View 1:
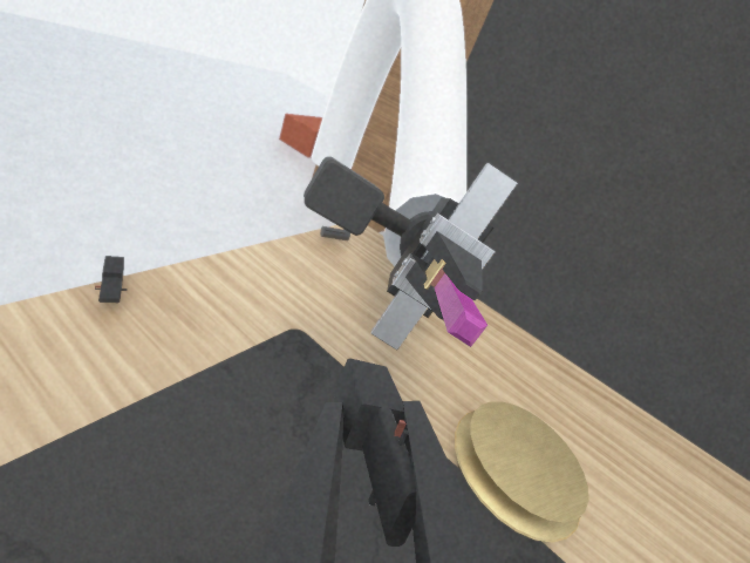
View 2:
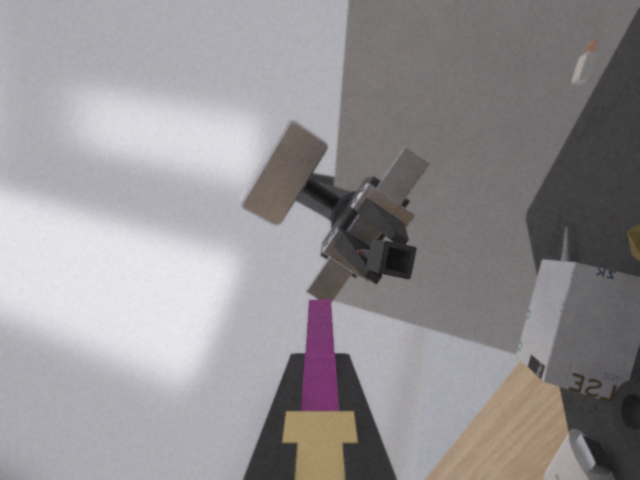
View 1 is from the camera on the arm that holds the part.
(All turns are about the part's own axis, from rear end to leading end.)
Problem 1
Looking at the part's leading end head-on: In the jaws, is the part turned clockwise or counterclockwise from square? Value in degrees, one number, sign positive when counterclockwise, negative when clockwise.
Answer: +22

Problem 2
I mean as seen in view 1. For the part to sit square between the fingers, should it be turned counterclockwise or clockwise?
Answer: Counterclockwise
